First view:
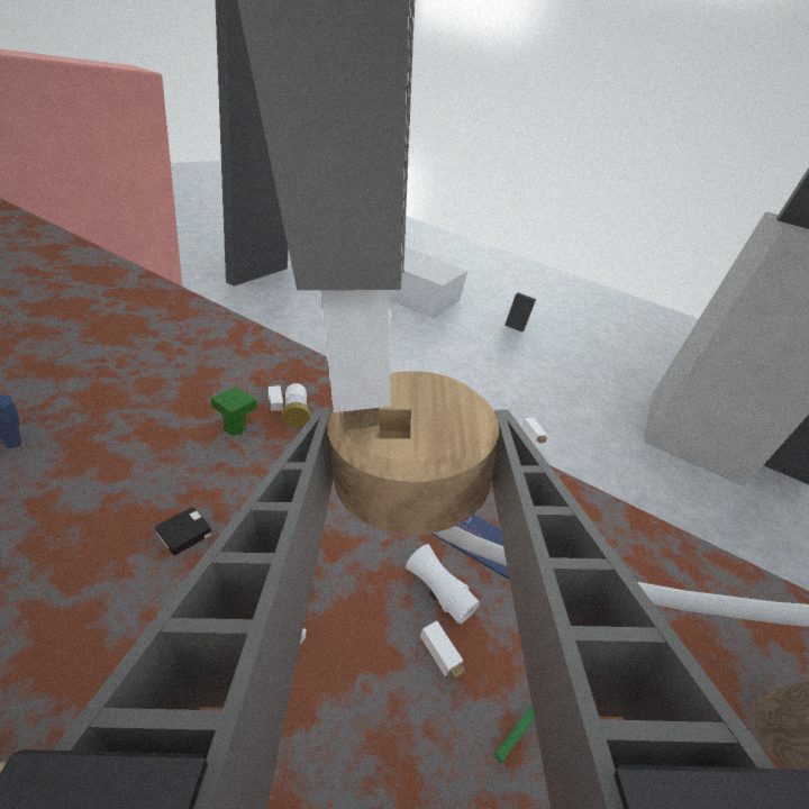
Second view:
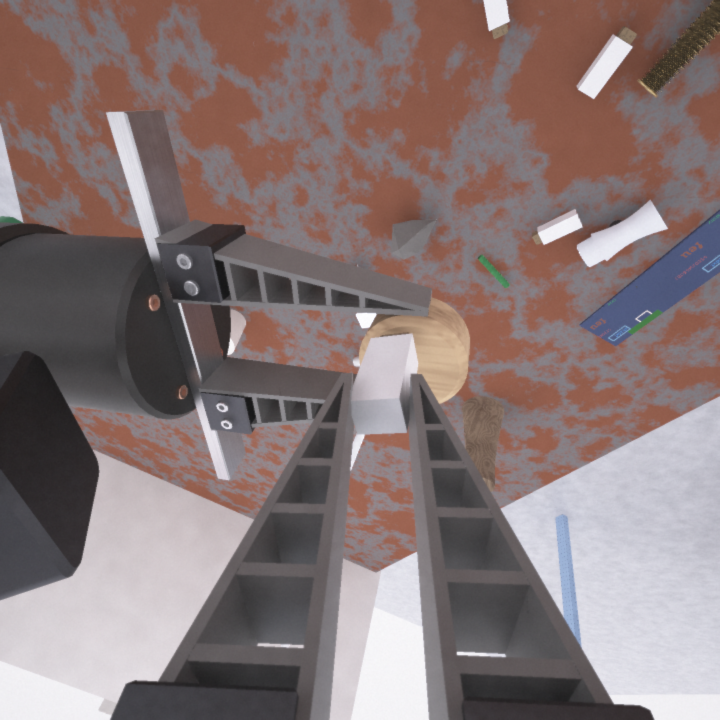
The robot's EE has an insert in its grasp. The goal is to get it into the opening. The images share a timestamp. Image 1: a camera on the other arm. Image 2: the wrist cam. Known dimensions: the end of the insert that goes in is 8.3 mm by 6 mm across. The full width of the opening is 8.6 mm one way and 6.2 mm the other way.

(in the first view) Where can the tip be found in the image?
(360, 416)

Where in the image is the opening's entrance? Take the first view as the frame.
(394, 423)

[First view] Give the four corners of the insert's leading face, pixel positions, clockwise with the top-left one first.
(344, 407), (372, 404), (377, 426), (347, 429)

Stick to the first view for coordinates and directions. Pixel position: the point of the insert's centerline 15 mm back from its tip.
(355, 340)

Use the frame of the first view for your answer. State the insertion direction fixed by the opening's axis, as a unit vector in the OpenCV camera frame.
[0.00, 0.81, 0.59]

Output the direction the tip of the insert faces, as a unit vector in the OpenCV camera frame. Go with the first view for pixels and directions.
[0.01, 0.84, 0.54]

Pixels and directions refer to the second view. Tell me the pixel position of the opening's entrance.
(397, 357)

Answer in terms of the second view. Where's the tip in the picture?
(397, 341)

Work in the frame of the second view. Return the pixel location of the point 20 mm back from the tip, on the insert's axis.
(386, 382)

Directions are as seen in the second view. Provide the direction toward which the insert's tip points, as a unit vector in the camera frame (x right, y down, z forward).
[0.20, -0.53, 0.82]

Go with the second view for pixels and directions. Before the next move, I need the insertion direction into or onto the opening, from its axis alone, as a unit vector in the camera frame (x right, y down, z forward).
[0.26, -0.53, 0.81]

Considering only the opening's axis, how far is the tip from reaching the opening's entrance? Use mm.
1.5 mm

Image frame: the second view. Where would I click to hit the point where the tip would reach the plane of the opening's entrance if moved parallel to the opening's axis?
(398, 339)

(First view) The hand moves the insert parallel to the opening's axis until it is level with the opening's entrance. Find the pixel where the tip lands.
(360, 422)

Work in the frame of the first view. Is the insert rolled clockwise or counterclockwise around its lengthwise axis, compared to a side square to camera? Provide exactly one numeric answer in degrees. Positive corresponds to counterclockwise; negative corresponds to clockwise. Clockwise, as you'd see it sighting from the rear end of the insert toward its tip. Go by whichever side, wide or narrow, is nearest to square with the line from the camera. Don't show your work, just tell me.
4.3

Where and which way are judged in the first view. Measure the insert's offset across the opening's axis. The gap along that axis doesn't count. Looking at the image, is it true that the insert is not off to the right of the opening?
Yes

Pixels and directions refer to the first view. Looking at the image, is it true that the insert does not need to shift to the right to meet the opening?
No

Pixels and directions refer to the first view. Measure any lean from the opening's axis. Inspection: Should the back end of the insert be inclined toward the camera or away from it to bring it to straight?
The back end should be inclined 3.3° toward the camera.

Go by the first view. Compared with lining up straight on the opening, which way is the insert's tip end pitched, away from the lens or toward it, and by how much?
Toward the lens, 3.3°

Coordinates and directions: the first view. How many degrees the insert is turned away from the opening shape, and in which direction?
12.3° counterclockwise

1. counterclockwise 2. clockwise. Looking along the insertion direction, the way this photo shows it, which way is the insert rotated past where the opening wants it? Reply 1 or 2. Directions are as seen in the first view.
1

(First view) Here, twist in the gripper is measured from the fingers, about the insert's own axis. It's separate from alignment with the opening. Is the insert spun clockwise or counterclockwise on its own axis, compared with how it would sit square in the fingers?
Counterclockwise

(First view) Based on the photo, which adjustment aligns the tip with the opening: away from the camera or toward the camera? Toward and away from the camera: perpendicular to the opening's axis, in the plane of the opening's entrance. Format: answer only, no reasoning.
Toward

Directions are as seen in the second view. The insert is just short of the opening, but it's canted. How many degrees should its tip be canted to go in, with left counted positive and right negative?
-3.1°
